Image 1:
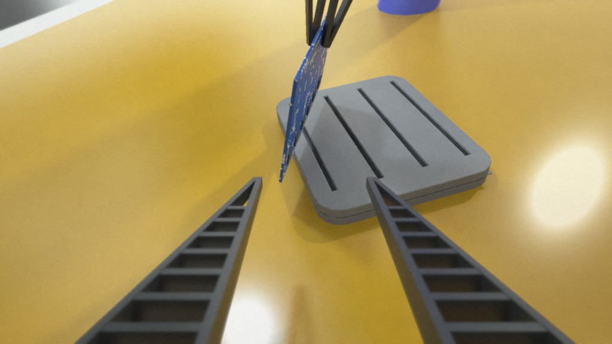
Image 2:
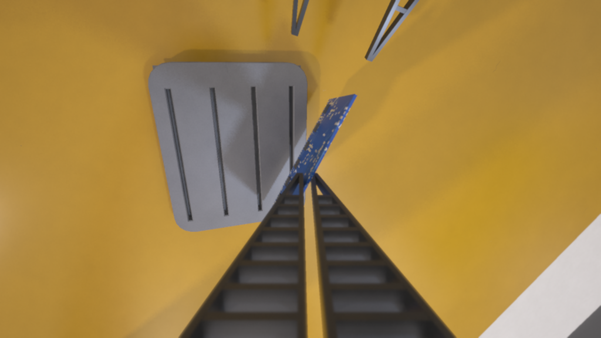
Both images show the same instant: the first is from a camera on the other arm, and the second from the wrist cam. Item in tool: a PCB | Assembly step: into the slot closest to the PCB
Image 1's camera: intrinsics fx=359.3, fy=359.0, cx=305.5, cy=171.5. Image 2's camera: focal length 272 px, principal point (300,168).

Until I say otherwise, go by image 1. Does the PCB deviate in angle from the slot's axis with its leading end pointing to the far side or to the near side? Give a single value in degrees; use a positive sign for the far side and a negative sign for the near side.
8
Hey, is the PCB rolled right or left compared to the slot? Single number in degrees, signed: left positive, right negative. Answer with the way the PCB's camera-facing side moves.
30
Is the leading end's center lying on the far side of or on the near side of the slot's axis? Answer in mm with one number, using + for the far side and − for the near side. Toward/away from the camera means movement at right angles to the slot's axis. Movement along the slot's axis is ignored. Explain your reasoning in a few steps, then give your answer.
Image 1: leading end at (302,127), slot at (309,140)
Image 2: leading end at (298,157), slot at (291,151)
Let g be the gap along the axis, d the offset away from image 1's camera, and s the offset to the right in image 1
s ≈ -3.3 mm
In image 1 it looks 8.4 mm out along the axis: 0.81 g + 0.59 d + 0.01 s = 8.4
In image 2 it looks 1.0 mm across the axis (right is positive): -0.76 d - 0.65 s = 1.0
Solving: g = 9.3 mm, d = 1.5 mm
So: 1.5
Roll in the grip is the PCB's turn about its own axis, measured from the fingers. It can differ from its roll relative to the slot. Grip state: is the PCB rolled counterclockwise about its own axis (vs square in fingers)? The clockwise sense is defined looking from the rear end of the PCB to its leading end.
No
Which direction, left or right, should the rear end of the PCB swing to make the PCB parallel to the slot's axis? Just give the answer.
Left
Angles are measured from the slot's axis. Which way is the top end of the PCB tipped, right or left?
It's tipped right.
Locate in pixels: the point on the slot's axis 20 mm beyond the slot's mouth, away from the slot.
(306,112)
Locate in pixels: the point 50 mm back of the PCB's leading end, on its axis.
(316,53)
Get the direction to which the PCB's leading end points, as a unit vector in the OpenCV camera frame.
[-0.15, 0.66, 0.74]
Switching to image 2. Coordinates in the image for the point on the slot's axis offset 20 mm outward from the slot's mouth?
(299,160)
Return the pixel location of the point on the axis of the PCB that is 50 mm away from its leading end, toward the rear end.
(307,172)
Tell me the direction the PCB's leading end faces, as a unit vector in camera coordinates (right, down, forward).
[-0.10, -0.21, 0.97]
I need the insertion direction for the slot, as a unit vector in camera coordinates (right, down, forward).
[-0.29, -0.37, 0.88]
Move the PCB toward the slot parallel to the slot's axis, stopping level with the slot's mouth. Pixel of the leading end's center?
(295,153)
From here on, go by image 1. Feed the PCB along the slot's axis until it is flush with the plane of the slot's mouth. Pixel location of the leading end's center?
(303,139)
